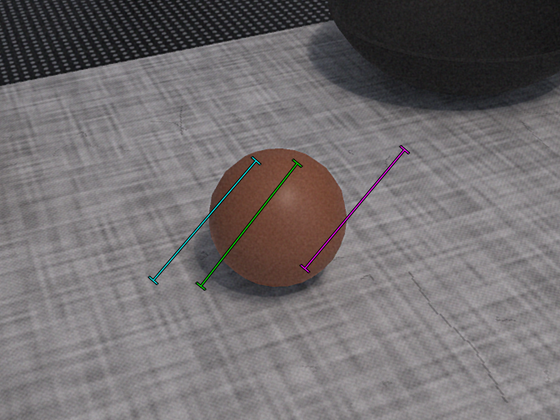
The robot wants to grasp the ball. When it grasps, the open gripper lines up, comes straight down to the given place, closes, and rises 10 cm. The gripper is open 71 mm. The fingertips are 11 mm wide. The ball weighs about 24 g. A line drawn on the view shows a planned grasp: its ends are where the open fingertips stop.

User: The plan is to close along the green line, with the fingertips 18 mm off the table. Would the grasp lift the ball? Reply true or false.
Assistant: true
